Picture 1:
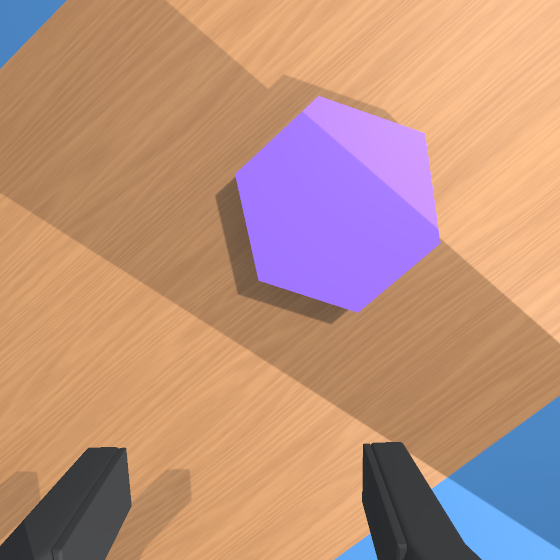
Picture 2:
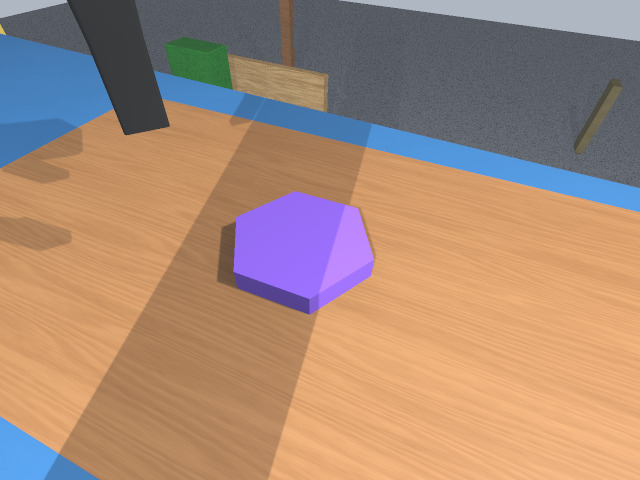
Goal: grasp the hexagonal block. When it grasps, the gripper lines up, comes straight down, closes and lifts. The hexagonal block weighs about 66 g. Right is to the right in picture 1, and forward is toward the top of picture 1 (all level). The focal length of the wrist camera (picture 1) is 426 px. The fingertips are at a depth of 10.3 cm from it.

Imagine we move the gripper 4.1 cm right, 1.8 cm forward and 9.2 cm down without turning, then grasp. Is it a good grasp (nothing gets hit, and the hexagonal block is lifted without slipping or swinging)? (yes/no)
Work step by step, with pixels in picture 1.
Open fingertips: [291, 309] and [417, 306]
Their height above the table: 0.6 cm
Way in: clear.
The fingers overlap it by 0.8 cm from their tips.
They meet a corner or a slope.
That's too steep for friction to hold.
Answer: no

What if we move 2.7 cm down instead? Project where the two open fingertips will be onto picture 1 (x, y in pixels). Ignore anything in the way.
[161, 420] and [346, 417]

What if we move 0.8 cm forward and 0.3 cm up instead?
[123, 453] and [365, 448]

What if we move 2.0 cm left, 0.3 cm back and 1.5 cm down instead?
[78, 451] and [279, 448]
